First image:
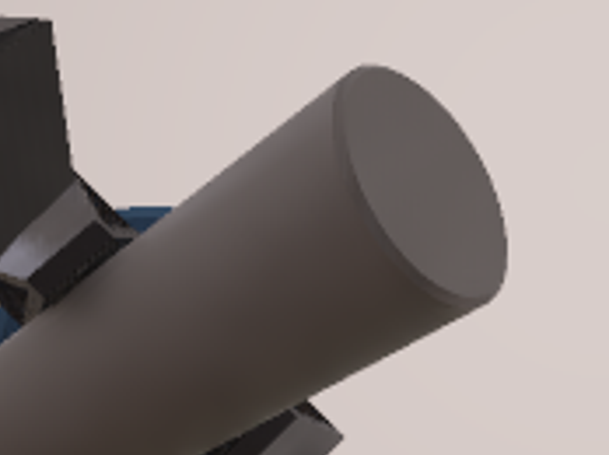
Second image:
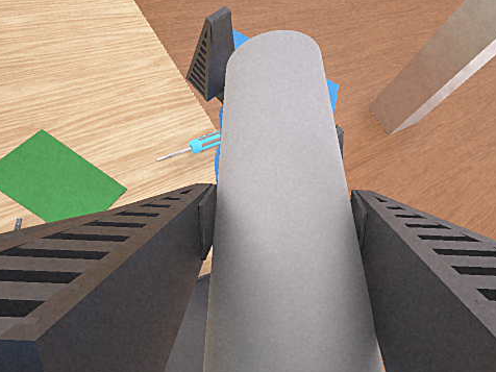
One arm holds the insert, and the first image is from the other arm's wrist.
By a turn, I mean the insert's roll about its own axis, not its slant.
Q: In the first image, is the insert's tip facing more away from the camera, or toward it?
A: Toward

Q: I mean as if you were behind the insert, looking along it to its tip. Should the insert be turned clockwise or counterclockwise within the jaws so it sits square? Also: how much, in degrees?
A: Clockwise, 18°
